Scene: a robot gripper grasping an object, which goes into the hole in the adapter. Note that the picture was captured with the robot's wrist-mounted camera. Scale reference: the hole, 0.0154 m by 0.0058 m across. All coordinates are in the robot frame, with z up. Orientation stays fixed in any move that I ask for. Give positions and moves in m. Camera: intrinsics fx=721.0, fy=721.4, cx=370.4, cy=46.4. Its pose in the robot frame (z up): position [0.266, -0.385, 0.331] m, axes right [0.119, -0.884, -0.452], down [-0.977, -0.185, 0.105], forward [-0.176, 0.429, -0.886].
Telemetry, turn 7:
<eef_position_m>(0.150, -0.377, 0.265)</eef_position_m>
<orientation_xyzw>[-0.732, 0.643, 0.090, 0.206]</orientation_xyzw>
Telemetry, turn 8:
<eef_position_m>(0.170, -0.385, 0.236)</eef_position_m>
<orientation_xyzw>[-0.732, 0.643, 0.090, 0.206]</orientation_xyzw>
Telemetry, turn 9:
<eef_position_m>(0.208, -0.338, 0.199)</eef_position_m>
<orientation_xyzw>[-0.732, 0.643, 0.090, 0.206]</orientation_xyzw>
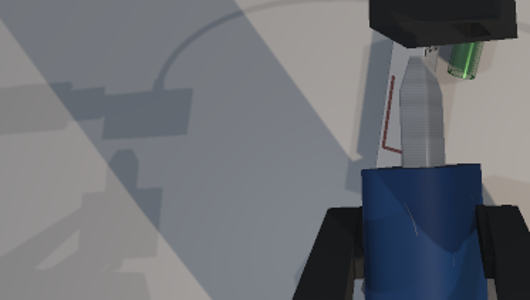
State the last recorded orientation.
[-0.732, 0.643, 0.090, 0.206]

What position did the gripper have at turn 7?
(0.150, -0.377, 0.265)

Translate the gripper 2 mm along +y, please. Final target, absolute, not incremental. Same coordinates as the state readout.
(0.208, -0.336, 0.199)
